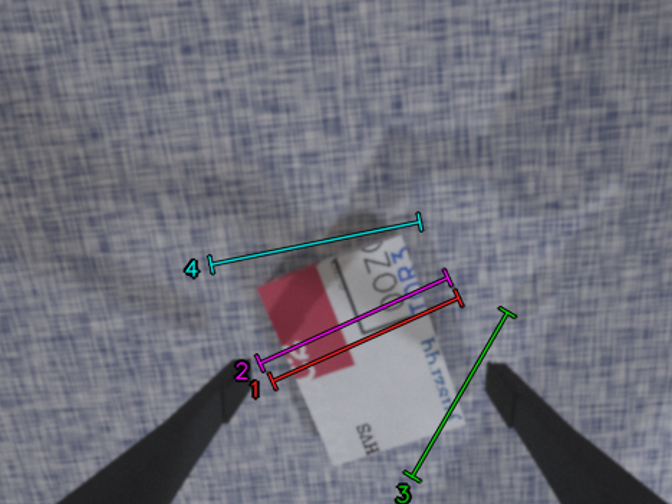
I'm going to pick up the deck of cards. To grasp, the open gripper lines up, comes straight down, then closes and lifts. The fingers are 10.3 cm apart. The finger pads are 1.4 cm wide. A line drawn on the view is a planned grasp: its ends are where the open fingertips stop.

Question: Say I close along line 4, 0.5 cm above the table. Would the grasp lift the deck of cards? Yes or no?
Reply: No
